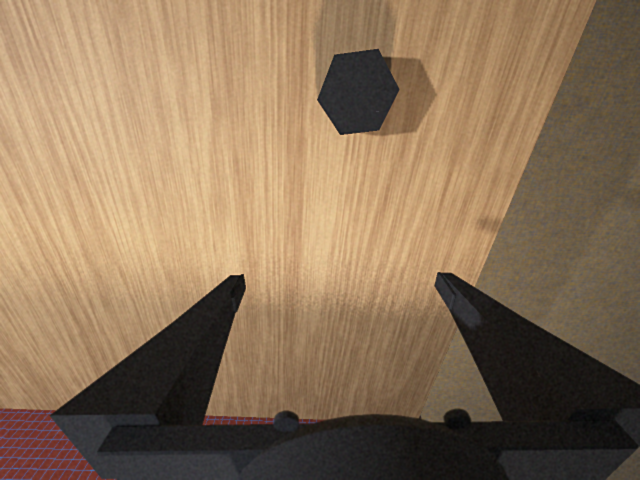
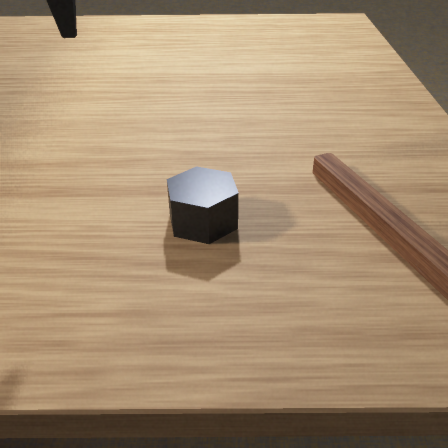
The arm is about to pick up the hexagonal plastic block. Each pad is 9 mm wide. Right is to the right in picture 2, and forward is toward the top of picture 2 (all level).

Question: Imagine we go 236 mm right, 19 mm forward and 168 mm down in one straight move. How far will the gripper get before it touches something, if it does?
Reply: About 269 mm
